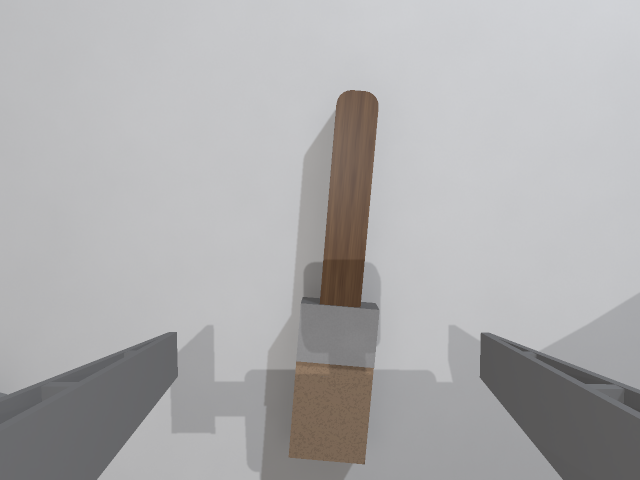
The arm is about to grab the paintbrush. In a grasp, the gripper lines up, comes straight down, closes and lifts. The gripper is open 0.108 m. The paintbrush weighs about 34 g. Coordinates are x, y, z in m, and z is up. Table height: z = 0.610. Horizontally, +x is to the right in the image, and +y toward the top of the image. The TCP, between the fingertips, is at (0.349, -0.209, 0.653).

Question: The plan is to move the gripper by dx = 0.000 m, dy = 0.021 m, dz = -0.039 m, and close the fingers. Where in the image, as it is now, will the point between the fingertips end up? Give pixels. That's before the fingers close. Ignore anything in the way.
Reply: (327, 277)

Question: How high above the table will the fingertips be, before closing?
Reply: 0.004 m

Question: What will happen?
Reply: It's held firmly, and lifts cleanly.

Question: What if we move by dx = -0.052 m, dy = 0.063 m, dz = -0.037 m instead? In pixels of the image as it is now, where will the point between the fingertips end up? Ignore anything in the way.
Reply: (211, 186)

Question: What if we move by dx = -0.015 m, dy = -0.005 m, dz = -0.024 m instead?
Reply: (292, 345)
